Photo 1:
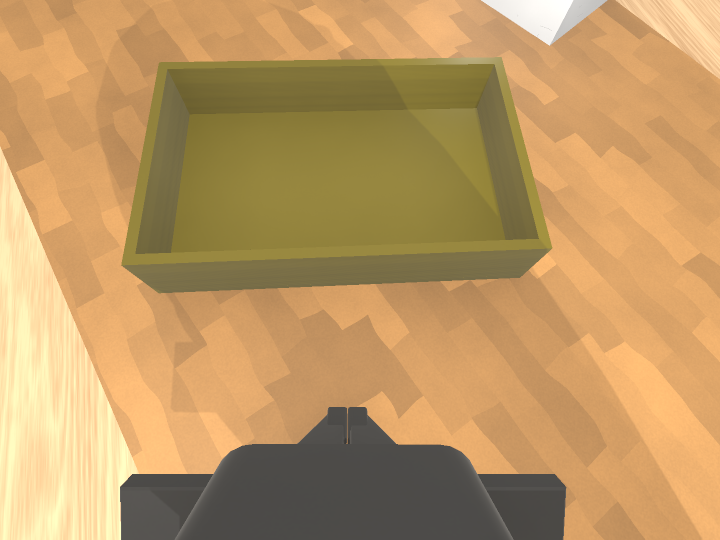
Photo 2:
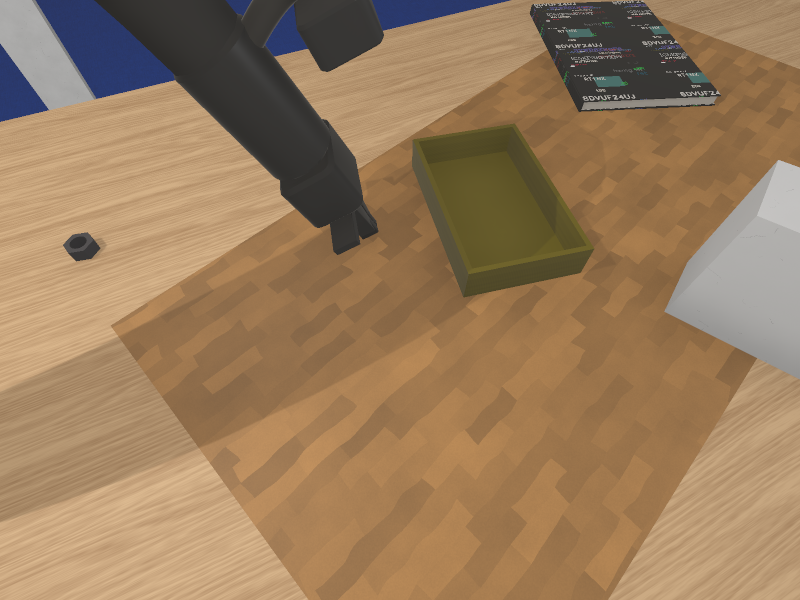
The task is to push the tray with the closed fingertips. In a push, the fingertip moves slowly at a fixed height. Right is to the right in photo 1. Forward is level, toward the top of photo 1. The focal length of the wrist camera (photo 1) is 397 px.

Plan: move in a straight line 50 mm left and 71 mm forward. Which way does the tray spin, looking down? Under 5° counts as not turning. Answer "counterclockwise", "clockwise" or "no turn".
clockwise

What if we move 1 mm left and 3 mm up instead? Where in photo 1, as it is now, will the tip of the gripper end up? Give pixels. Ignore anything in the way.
[344, 426]
